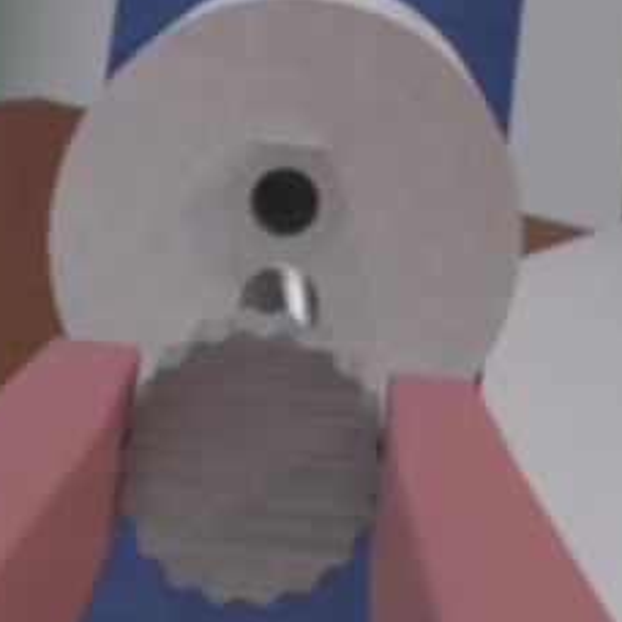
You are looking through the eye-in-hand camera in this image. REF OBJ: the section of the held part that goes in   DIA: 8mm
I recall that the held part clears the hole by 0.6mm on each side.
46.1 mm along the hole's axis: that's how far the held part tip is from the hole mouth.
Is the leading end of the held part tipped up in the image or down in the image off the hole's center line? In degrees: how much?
0°

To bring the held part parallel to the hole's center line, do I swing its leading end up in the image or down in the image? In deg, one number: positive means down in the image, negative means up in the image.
0

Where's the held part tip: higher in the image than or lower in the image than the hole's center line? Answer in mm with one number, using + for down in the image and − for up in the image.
0

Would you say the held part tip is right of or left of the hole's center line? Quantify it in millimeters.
2 mm right

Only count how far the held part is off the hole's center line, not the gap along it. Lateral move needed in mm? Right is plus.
-2 mm
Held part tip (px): (279, 303)
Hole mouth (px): (284, 203)
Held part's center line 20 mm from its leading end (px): (267, 370)
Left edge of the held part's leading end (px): (240, 304)
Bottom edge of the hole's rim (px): (284, 239)
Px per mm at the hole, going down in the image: 7.8
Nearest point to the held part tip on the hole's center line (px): (261, 304)
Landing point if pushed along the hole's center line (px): (297, 202)
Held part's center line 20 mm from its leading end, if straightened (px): (266, 370)
